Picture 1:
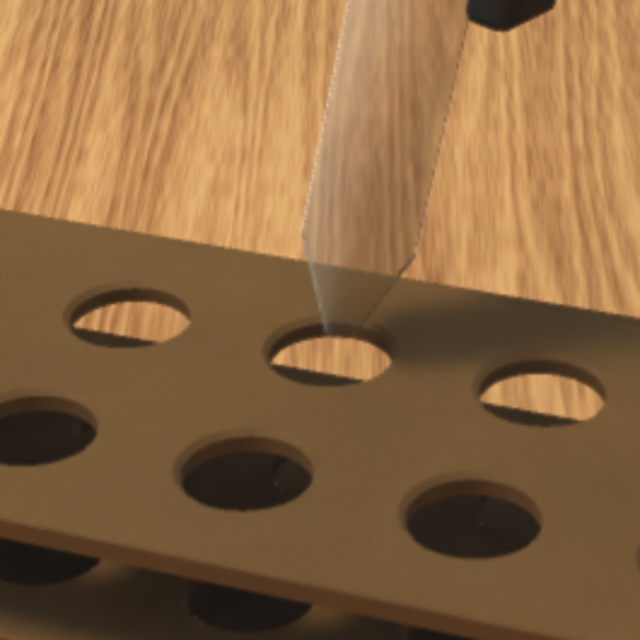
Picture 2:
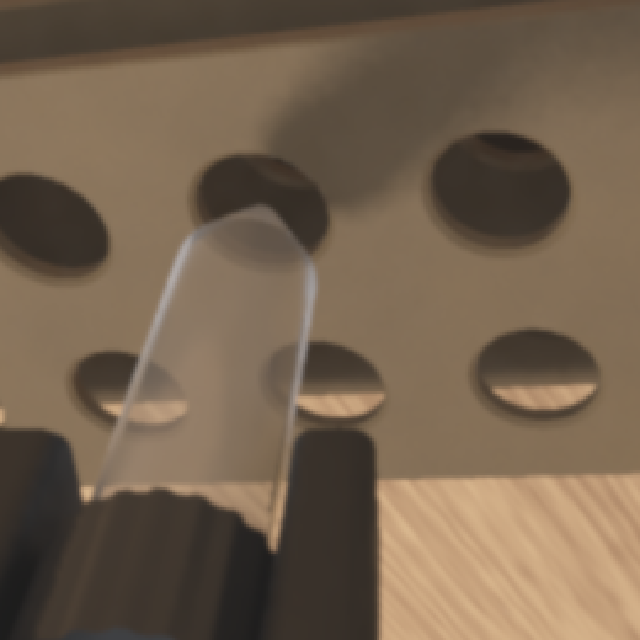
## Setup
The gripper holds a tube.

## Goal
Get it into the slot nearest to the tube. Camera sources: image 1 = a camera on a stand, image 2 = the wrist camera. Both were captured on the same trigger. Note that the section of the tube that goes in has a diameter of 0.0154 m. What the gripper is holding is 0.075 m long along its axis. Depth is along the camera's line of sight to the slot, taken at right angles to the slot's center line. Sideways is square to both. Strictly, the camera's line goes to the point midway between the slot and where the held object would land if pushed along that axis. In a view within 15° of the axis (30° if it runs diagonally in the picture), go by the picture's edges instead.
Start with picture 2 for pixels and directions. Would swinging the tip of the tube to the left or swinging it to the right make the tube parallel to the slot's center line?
Right
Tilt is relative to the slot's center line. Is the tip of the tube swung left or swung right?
It's swung left.
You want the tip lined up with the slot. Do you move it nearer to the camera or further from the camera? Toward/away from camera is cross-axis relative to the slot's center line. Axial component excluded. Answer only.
Further
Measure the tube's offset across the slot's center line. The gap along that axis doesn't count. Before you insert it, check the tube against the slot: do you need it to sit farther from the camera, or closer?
Farther
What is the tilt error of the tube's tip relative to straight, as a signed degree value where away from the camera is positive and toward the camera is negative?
+12°
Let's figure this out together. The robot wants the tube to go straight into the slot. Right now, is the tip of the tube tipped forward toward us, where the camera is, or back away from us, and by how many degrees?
Back away from us, 12 degrees.
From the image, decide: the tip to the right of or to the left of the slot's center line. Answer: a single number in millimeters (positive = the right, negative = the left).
0
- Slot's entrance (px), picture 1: x=330, y=349
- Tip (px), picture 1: x=339, y=332
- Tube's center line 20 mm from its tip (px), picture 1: x=368, y=198
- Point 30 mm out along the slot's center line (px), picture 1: x=326, y=148
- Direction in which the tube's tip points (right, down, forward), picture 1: [-0.20, 0.88, 0.42]
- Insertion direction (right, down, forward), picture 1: [0.00, 0.87, 0.49]
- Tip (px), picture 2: x=261, y=220
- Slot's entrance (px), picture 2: x=260, y=214
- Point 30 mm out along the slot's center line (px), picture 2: x=187, y=388
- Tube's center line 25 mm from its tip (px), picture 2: x=230, y=335
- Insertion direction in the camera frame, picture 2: [0.14, -0.69, 0.71]
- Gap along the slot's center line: 2 mm
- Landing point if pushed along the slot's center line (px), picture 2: x=266, y=208
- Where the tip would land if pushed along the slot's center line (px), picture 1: x=339, y=347
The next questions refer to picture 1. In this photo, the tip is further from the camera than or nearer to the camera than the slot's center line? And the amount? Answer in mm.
0 mm
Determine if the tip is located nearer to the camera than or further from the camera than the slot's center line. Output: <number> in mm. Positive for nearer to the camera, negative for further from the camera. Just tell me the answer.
0
